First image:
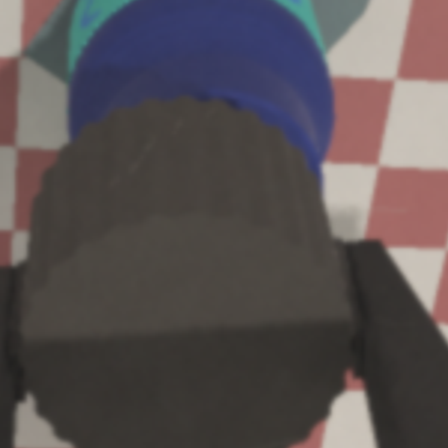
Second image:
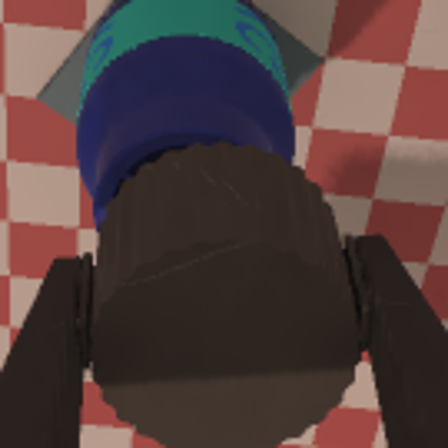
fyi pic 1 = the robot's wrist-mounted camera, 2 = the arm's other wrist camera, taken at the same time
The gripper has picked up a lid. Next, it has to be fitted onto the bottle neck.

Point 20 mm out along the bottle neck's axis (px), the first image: (220, 299)
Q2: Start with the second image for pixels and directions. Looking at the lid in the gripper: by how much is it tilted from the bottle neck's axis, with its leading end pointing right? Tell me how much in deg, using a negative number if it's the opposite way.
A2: 0
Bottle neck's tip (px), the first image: (209, 198)
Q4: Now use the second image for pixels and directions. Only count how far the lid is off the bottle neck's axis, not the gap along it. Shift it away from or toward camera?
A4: Toward
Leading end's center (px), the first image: (177, 232)
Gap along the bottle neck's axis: 8.1 mm
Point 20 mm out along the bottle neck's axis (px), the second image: (190, 298)
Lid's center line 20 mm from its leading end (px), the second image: (224, 343)
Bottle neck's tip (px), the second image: (187, 214)
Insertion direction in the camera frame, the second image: [-0.01, -0.62, 0.78]
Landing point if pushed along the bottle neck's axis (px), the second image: (215, 218)
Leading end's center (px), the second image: (217, 250)
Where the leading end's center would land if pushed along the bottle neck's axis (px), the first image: (175, 193)
